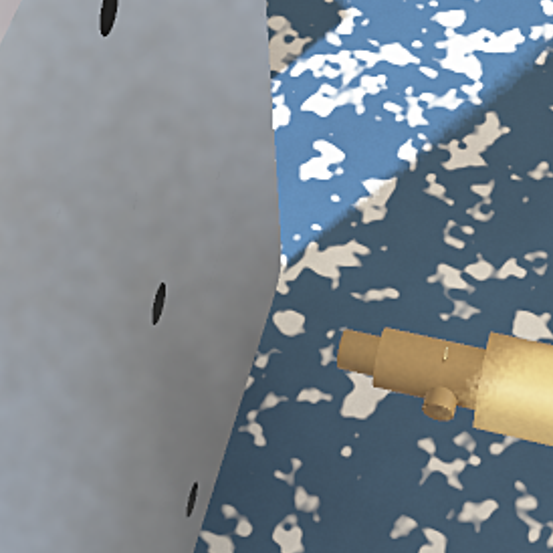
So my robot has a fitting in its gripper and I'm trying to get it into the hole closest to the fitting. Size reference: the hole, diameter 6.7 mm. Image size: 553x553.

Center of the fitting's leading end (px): (341, 348)
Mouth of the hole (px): (158, 303)
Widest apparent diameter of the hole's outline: 44 px
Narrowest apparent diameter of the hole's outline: 10 px
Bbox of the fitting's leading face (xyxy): [336, 328, 345, 368]
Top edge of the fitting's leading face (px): (345, 328)
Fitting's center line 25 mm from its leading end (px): (509, 386)
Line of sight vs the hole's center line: 77°
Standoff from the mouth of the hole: 29.7 mm
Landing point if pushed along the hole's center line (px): (151, 306)
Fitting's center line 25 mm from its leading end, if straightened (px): (509, 386)
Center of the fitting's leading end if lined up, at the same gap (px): (345, 345)
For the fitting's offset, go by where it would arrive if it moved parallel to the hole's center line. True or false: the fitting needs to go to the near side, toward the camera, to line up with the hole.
False
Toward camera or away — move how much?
4.3 mm away from the camera.
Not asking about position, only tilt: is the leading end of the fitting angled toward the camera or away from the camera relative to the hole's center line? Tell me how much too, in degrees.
0°
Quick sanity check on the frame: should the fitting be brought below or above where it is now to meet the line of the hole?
Above
